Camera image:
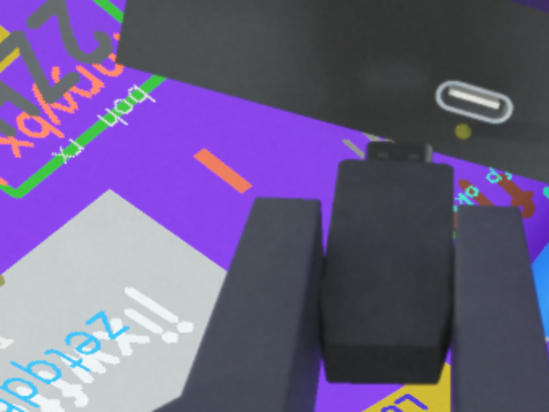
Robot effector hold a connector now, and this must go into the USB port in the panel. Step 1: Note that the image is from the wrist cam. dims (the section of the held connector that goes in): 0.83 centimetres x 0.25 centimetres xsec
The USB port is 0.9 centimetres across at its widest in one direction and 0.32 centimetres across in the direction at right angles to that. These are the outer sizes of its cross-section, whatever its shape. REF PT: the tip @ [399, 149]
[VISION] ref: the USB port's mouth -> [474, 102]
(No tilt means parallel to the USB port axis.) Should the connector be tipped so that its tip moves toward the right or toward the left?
Its tip should move toward the left.

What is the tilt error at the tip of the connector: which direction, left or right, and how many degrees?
Right, 3°
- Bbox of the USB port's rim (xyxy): [440, 84, 508, 119]
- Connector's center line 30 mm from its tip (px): [386, 313]

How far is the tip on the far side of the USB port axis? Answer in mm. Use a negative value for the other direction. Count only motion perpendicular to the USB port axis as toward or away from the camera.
2.1

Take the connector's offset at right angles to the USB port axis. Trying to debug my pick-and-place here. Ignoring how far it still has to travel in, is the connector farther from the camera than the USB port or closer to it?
Farther

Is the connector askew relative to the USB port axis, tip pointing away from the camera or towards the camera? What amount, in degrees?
Towards, 2°

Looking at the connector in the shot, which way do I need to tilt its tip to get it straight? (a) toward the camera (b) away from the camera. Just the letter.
b
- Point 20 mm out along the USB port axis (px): [485, 189]

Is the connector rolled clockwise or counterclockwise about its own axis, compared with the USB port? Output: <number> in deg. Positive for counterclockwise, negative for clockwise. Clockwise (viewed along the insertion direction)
17
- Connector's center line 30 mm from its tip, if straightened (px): [400, 305]
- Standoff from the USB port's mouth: 7.0 mm
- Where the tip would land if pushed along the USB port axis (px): [398, 120]
